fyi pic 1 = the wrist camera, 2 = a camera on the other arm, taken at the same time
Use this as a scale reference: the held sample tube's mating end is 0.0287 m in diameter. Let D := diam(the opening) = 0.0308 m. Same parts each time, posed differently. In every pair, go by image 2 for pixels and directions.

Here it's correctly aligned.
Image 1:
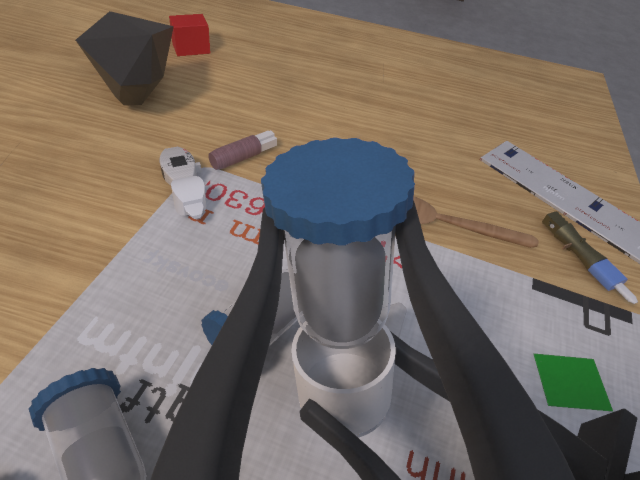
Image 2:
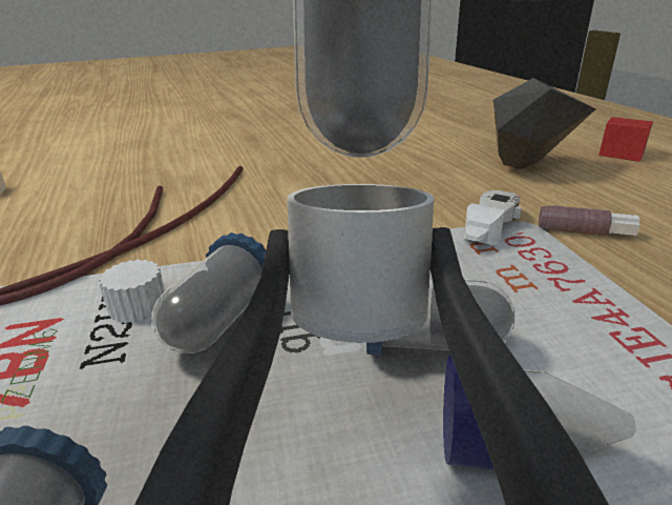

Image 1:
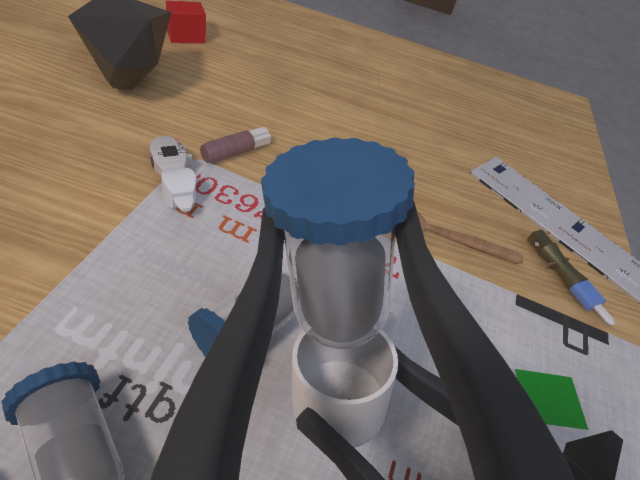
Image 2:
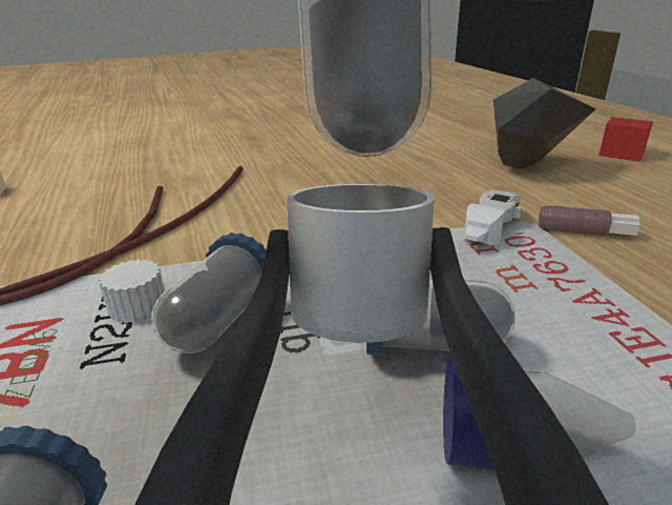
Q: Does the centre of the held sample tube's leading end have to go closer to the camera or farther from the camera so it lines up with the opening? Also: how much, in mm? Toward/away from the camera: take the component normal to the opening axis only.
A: closer, 3 mm

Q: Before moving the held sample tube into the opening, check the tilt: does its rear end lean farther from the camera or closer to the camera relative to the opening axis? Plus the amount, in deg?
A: farther, 4°

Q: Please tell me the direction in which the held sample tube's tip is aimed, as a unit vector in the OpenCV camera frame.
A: [0.05, 0.97, 0.23]

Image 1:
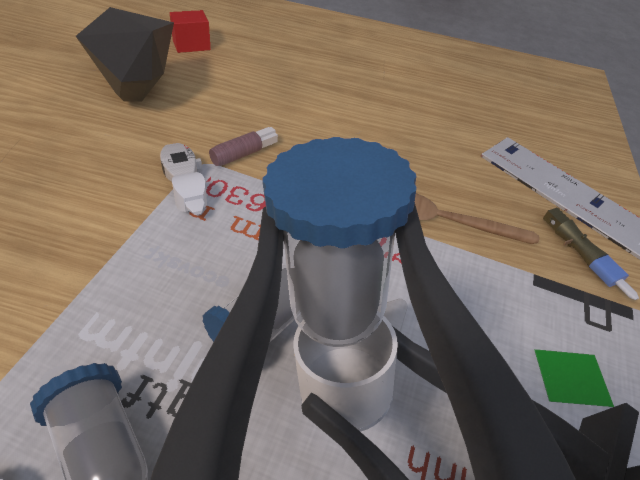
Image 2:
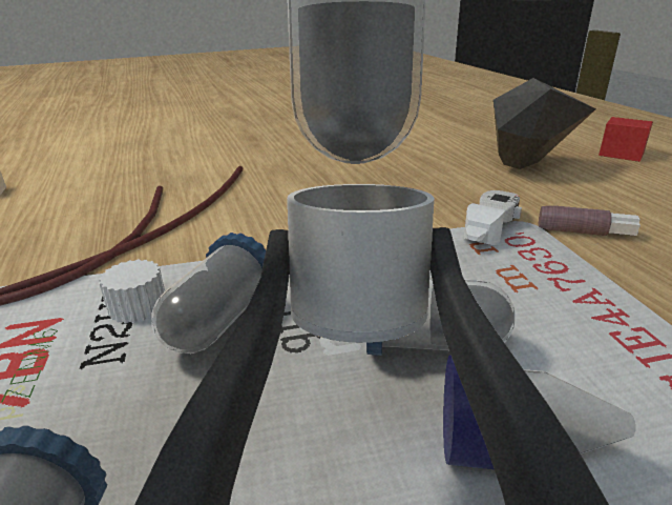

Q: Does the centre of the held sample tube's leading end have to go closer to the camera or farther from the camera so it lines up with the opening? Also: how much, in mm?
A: closer, 2 mm

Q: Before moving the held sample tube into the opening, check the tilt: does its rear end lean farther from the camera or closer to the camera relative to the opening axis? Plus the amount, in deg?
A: closer, 2°

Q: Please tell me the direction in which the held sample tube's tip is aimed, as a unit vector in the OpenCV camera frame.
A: [0.01, 0.94, 0.34]
